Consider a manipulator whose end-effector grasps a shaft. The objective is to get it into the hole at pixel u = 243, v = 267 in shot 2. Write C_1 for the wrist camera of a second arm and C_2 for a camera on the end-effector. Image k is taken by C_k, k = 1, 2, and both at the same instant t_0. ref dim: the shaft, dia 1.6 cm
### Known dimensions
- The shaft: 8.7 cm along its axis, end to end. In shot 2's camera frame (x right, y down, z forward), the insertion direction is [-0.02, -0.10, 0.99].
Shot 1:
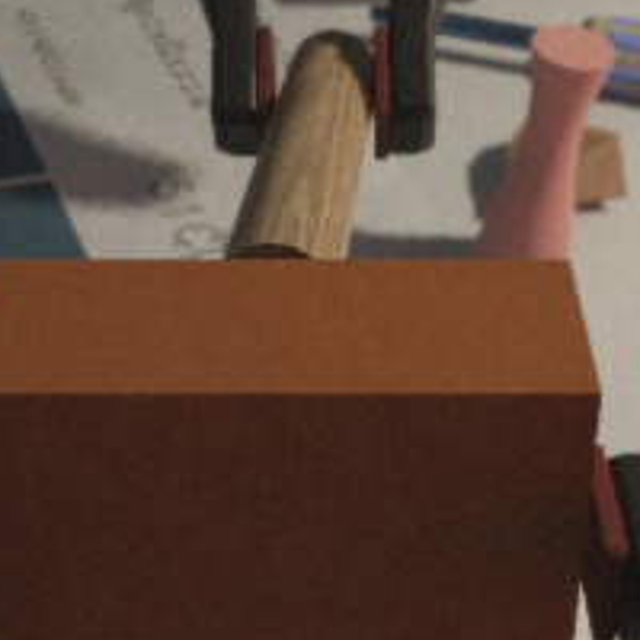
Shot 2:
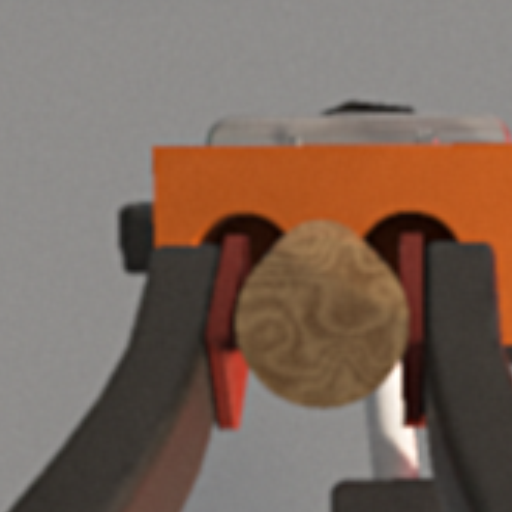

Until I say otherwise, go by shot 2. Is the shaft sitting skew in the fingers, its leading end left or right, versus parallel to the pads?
Left
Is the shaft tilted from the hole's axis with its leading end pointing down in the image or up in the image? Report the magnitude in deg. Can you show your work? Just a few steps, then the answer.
Leading end at x=321, y=270
50 mm back along its center line: x=322, y=294
If it were straight, that would be at x=298, y=297
The difference has a component of 3.4 px up in the image
At about 8.3 px/mm, that's 3.4 / 8.3 = 0.4 mm
Its tail end leans asin(0.4 / 50) = 0° that way
=> 0 degrees
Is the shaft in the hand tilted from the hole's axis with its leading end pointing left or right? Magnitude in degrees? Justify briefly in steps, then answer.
Leading end at x=321, y=270
50 mm back along its center line: x=322, y=294
If it were straight, that would be at x=298, y=297
The difference has a component of 23.6 px right
At about 8.34 px/mm, that's 23.6 / 8.34 = 2.8 mm
Its tail end leans asin(2.8 / 50) = 3° that way, so its leading end points left
=> 3 degrees left
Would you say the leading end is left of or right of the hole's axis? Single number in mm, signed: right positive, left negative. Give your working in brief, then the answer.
Leading end at x=321, y=270, hole at x=243, y=267
Gap along the axis ≈ 16.9 mm
Pushed straight in, it lands at x=326, y=263
Its miss has a component of 83.1 px right
Scale that way ≈ 5.87 px/mm
Offset = 83.1 / 5.87 = 14.2 mm
=> 14.2
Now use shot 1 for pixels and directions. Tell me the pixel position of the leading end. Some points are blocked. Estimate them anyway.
x=274, y=300
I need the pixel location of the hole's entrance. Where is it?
x=144, y=365
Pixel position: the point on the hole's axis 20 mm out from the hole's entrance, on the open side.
x=166, y=285
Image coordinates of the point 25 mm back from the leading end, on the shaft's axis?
x=296, y=218
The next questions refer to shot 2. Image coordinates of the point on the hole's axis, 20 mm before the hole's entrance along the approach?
x=229, y=275
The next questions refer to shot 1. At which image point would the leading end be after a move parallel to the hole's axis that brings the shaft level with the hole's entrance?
x=265, y=368
